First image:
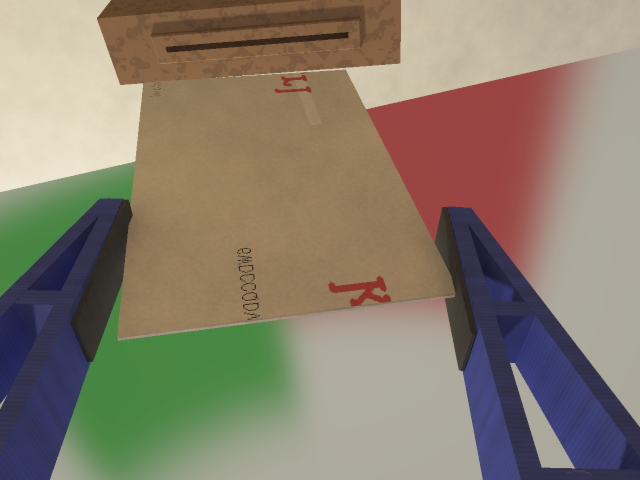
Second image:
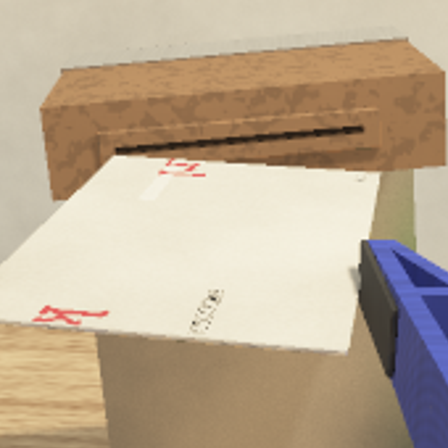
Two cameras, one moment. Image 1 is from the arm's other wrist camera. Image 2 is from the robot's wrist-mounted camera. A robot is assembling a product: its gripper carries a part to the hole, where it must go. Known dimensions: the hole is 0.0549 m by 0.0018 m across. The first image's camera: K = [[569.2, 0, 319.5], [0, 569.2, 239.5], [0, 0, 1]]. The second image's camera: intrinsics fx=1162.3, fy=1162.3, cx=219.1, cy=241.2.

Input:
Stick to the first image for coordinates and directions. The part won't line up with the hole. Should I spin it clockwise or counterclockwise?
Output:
Spin it 6.2° counterclockwise.
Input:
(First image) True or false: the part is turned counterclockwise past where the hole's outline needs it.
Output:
False
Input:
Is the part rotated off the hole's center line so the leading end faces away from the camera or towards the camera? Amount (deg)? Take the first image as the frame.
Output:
4.5 degrees away
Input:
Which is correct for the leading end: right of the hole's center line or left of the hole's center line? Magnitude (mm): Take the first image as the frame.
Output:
0.3 mm left
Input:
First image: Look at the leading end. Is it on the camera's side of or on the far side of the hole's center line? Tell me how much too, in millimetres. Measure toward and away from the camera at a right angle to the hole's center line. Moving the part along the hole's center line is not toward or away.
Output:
0.0 mm
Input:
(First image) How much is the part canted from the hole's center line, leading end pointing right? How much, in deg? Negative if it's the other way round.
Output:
-10.5
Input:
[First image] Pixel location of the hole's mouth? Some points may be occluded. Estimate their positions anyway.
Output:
(256, 42)
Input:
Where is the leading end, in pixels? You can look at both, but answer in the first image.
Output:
(247, 77)
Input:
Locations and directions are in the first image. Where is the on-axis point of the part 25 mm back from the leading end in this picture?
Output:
(256, 123)
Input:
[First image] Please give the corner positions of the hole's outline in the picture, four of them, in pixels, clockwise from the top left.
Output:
(167, 46), (346, 32), (346, 38), (168, 52)
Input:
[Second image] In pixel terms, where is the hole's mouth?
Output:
(239, 140)
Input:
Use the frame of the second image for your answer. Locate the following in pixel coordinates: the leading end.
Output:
(245, 165)
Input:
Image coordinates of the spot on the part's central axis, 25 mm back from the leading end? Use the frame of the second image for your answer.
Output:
(223, 201)
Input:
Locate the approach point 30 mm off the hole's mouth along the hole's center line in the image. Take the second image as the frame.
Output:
(245, 174)
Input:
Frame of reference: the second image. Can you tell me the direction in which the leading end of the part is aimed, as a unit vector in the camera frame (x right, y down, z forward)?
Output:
[0.18, -0.32, 0.93]
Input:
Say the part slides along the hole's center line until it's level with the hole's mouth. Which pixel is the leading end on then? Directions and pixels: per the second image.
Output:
(240, 141)
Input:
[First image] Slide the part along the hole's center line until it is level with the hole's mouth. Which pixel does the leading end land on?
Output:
(255, 42)
